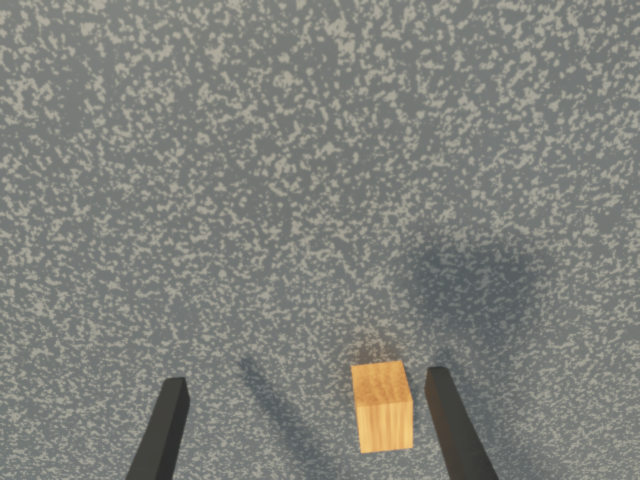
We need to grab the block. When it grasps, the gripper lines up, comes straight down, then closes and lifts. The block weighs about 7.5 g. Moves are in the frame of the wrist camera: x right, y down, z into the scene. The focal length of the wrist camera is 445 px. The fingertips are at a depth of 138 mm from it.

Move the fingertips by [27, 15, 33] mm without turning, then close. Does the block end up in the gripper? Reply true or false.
true
